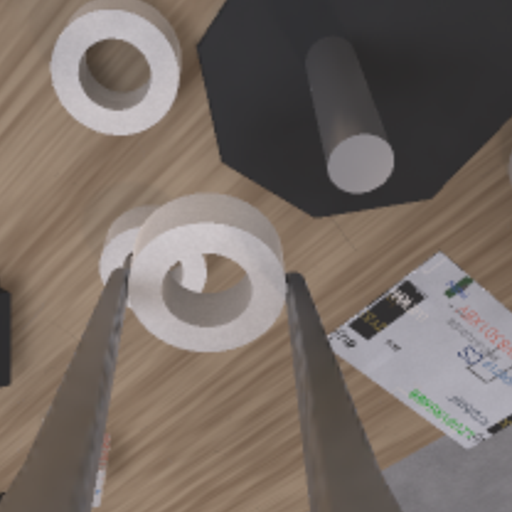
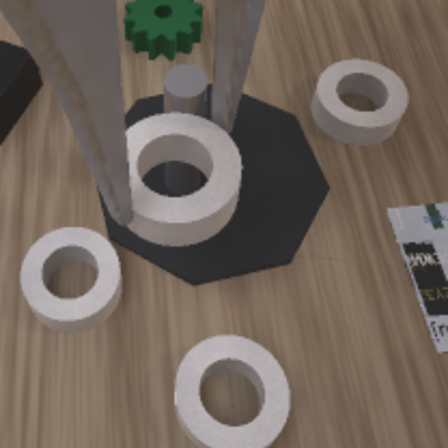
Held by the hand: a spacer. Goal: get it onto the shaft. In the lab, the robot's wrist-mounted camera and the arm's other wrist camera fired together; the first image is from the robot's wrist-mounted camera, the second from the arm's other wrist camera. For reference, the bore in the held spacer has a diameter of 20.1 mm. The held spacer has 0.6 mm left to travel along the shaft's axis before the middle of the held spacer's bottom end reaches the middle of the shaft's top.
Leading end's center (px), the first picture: [207, 258]
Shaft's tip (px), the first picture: [360, 164]
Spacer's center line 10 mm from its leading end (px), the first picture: [206, 283]
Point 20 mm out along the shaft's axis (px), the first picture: [374, 213]
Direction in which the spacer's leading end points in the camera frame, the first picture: [0.04, -0.59, 0.80]
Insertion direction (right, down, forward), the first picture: [0.06, -0.61, 0.79]
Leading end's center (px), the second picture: [174, 190]
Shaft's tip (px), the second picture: [185, 80]
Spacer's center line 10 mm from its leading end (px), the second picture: [174, 171]
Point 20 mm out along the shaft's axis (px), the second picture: [187, 37]
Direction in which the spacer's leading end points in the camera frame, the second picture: [0.09, 0.59, 0.80]
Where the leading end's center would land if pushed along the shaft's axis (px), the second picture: [174, 191]
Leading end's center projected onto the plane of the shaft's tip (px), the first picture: [207, 257]

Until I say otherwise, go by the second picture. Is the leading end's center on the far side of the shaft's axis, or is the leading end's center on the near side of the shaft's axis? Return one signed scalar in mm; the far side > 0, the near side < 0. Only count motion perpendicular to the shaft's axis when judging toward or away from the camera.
-40.7

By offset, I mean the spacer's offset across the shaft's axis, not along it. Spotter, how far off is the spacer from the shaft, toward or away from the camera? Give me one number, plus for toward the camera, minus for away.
+40.7 mm

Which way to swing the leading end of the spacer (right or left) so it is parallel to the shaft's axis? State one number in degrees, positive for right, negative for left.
-1

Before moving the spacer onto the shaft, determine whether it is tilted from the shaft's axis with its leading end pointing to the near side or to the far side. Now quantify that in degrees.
1° to the near side

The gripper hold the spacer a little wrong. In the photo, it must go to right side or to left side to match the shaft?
Right side

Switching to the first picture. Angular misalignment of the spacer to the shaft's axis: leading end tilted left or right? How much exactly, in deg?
1° left
